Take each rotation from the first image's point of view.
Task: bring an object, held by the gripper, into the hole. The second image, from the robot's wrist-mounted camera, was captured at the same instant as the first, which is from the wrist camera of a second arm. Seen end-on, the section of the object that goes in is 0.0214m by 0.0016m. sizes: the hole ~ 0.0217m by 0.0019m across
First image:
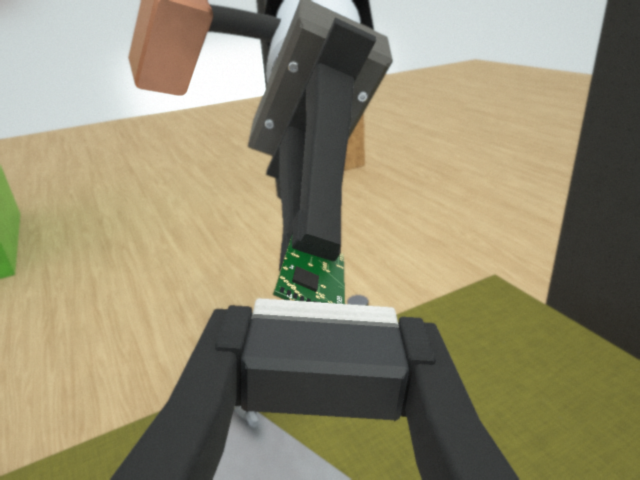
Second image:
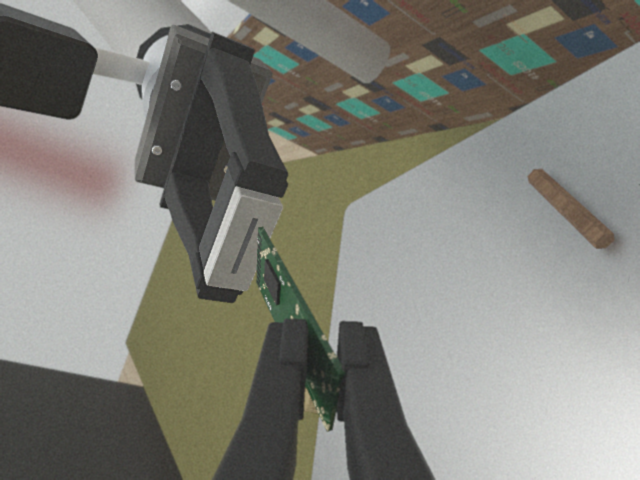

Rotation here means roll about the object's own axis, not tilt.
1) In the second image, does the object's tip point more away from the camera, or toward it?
Away
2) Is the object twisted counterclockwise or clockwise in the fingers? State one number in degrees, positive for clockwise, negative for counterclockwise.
-3
